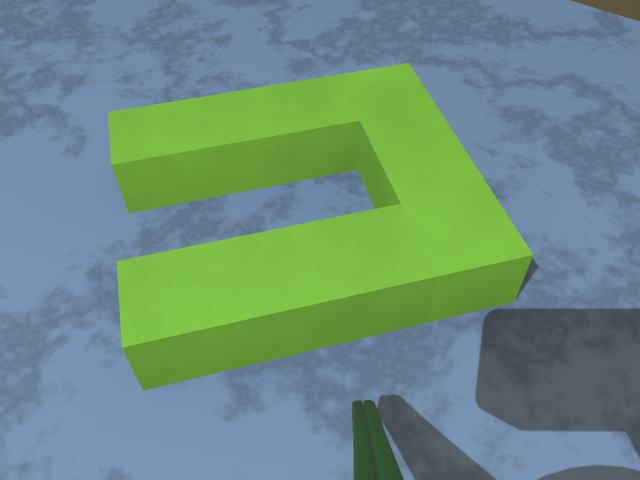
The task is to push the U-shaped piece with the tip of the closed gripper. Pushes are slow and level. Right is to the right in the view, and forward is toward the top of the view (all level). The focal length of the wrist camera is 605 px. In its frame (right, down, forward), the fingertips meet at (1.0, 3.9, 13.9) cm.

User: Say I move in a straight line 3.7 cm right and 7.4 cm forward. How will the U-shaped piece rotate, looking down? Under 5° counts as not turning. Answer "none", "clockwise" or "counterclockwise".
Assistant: counterclockwise
